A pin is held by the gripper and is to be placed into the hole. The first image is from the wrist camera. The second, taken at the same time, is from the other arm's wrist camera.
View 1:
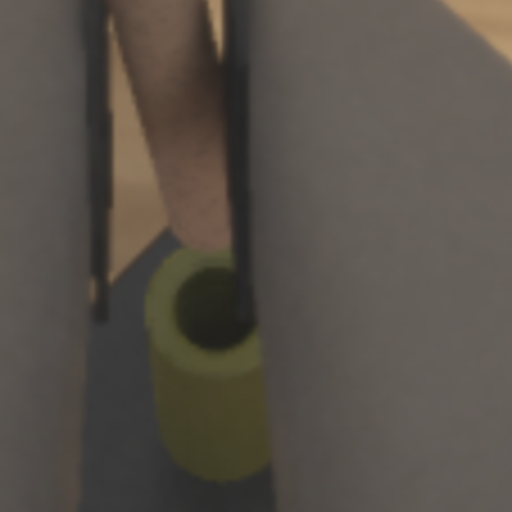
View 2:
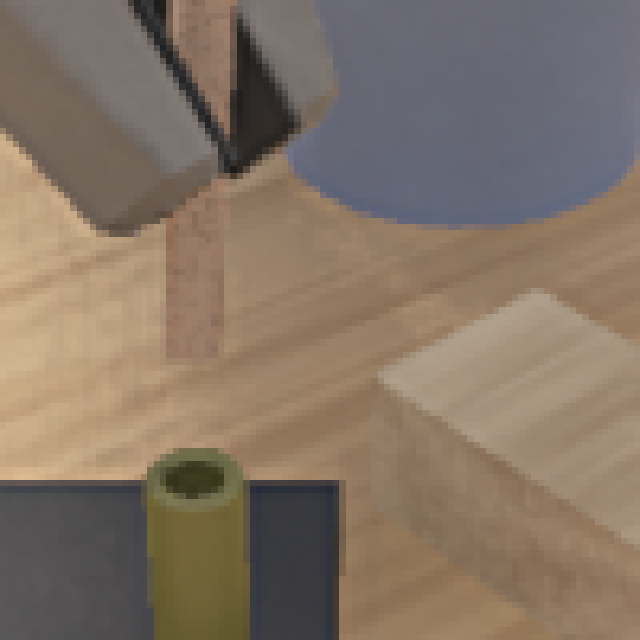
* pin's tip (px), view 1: x=209, y=211
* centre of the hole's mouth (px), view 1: x=216, y=306
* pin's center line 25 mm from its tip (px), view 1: x=169, y=51
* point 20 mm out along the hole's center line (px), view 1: x=210, y=201
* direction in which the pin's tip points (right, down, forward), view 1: [0.12, 0.56, 0.82]
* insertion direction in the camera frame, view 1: [0.04, 0.55, 0.83]
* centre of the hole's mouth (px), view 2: x=194, y=475
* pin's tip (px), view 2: x=192, y=347
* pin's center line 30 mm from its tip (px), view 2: x=200, y=76
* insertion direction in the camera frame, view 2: [0.05, 0.74, 0.67]
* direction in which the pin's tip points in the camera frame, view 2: [-0.01, 0.77, 0.64]
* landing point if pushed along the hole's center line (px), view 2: x=199, y=477
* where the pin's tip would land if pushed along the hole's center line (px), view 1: x=214, y=297

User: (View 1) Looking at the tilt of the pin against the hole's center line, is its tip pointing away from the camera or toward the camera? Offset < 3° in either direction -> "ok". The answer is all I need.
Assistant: ok

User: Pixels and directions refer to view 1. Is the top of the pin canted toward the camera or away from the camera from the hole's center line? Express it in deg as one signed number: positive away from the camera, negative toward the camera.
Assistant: 1

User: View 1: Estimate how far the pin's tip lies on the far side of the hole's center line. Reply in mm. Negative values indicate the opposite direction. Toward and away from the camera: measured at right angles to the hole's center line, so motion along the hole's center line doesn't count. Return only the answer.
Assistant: 0.6

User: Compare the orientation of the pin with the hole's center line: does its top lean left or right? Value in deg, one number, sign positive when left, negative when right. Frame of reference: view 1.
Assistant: 4

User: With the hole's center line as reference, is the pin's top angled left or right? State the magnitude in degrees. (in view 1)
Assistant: left, 4°

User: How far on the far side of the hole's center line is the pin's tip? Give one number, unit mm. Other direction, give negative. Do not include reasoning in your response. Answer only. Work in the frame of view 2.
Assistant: -0.4
